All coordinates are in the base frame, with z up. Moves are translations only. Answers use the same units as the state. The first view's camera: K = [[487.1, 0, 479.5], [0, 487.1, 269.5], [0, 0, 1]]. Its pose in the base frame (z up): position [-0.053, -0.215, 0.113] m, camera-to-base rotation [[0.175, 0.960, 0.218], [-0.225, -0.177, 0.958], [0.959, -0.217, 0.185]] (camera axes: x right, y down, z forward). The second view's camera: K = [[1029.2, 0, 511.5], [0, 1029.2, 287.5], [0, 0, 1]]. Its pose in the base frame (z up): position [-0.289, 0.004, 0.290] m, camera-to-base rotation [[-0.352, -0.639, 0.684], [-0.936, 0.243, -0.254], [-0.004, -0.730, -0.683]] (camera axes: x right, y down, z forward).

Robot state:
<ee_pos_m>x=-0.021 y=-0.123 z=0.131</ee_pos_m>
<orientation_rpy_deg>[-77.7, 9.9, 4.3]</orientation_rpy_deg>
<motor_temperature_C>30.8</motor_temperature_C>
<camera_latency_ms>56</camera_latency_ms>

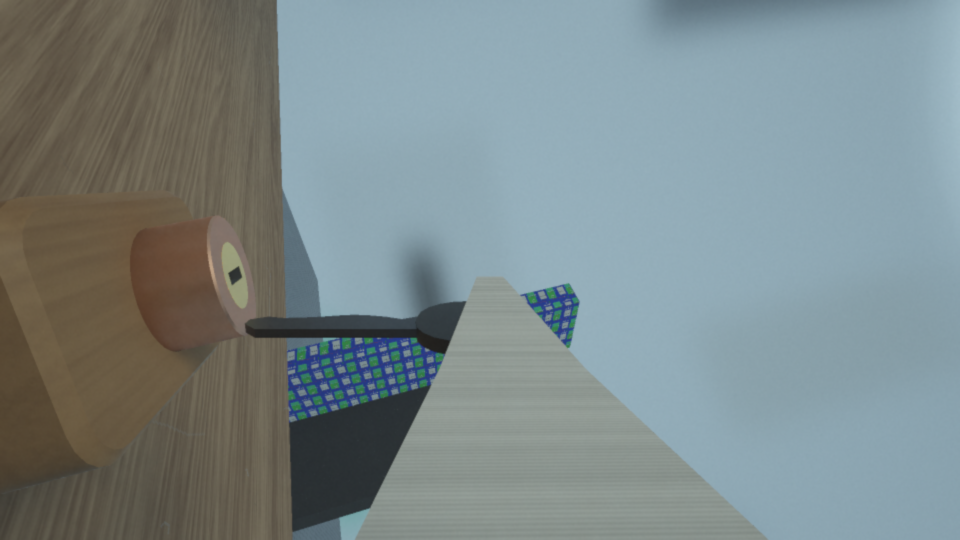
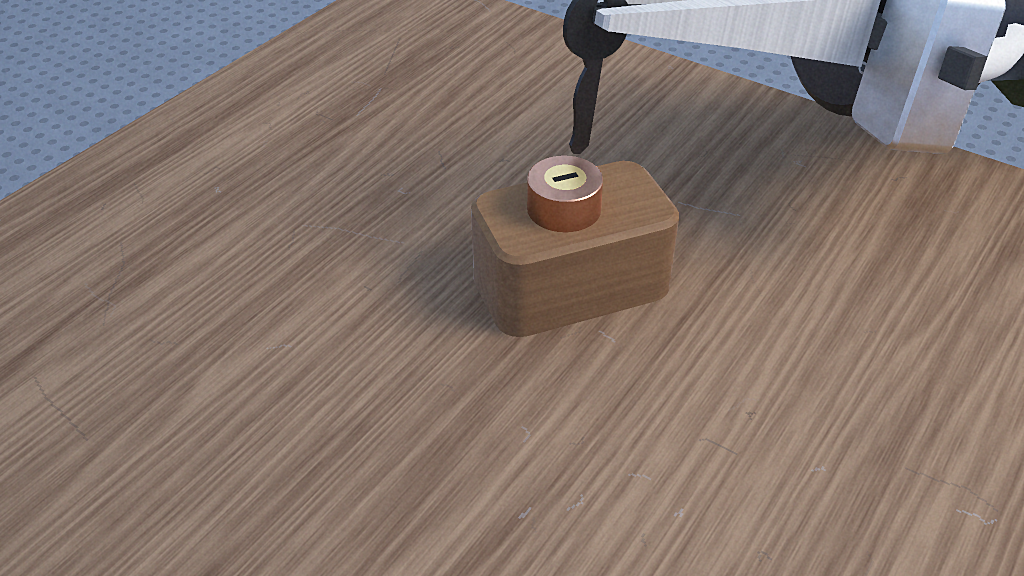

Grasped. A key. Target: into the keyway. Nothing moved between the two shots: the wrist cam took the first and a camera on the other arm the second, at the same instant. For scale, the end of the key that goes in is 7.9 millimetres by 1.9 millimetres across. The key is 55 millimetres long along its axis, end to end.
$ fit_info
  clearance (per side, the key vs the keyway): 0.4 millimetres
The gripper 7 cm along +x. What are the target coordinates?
x=0.049 y=-0.123 z=0.131
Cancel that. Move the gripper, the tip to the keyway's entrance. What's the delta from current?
x=-0.009 y=0.008 z=-0.002
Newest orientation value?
[-77.7, 9.9, 4.3]
